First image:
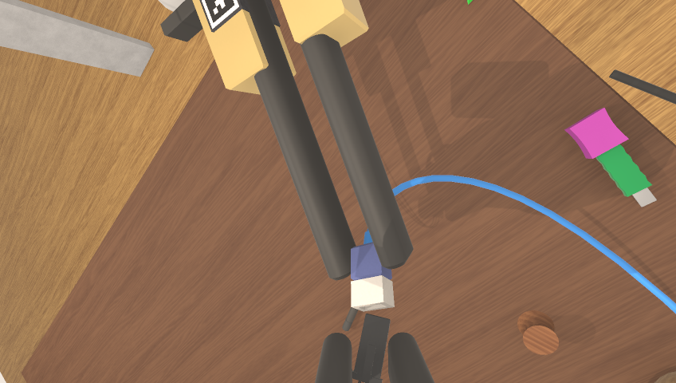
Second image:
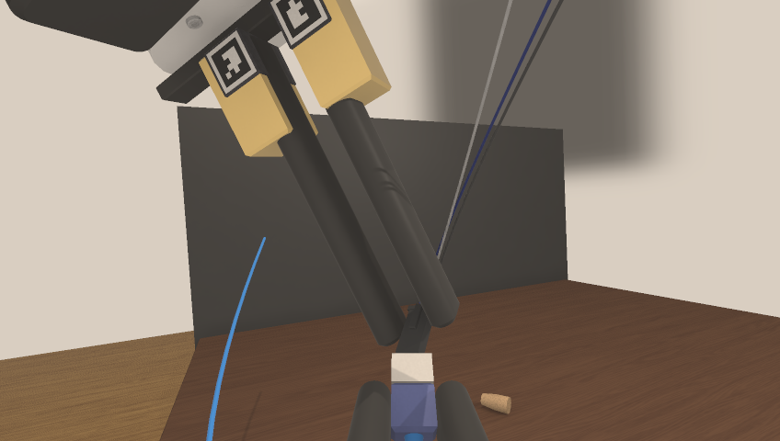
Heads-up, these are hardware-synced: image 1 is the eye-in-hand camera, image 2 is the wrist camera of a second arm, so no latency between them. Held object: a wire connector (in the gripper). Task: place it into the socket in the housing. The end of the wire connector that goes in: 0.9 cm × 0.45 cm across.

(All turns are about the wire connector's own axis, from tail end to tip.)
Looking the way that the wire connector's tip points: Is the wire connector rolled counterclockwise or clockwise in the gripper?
counterclockwise
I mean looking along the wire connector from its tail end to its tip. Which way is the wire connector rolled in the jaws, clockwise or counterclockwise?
counterclockwise
